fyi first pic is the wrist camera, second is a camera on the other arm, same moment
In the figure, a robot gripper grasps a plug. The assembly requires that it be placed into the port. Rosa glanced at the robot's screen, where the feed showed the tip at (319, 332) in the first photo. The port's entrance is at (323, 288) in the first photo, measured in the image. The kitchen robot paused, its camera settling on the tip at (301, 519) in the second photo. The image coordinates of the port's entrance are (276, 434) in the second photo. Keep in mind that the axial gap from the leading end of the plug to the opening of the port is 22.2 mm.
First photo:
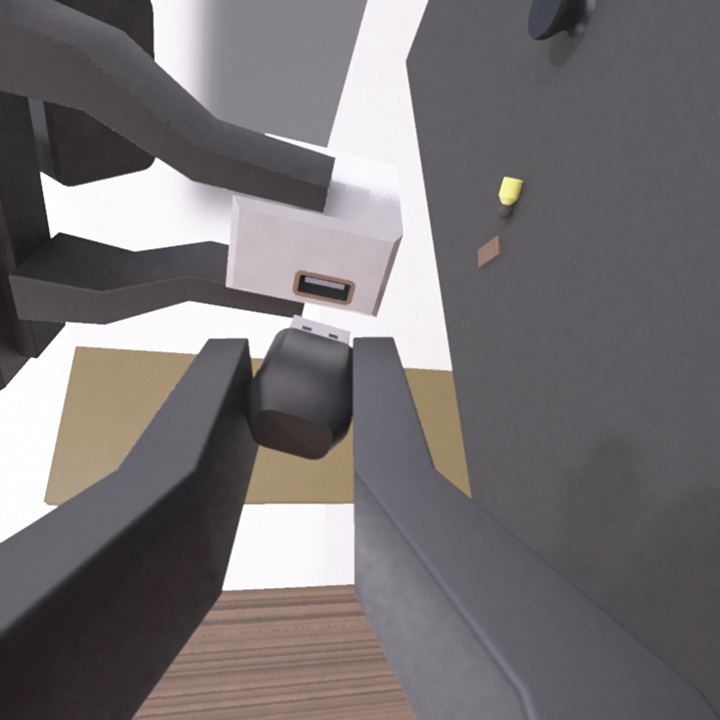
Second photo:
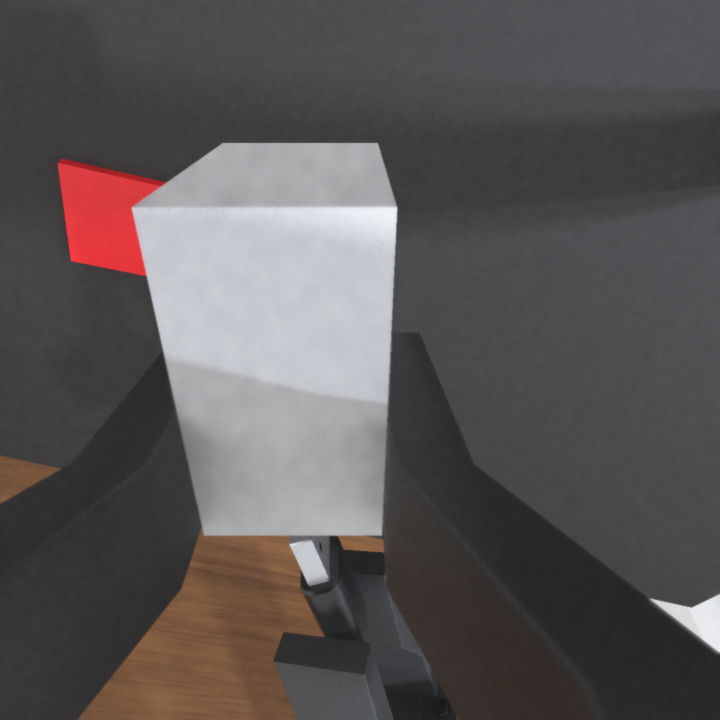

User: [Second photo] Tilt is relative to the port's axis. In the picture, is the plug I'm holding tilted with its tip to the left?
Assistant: Yes

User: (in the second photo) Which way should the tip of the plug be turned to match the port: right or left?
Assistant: Right

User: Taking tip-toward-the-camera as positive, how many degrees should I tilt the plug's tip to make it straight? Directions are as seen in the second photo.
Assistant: 7 degrees

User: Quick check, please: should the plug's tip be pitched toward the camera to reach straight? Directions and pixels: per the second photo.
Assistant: Yes

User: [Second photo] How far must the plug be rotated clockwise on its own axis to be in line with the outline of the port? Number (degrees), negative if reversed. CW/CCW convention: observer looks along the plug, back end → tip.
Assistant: -3

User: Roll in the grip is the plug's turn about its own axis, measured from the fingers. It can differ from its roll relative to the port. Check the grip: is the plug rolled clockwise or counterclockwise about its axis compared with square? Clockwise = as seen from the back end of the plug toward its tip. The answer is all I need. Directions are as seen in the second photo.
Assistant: clockwise

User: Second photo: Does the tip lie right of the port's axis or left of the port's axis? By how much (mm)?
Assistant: right, 3 mm

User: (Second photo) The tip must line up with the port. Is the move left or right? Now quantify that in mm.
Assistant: left, 3 mm
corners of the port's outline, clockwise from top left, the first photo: (300, 273), (351, 284), (346, 301), (296, 291)
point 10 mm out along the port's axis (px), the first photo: (320, 311)
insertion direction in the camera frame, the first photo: [0.03, -0.64, 0.77]
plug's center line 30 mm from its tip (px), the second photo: (344, 615)
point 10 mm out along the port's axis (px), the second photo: (280, 475)
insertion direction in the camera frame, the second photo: [0.00, -0.86, -0.52]
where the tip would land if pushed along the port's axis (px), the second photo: (295, 433)
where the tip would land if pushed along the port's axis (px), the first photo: (327, 276)

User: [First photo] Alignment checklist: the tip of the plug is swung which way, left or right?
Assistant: right
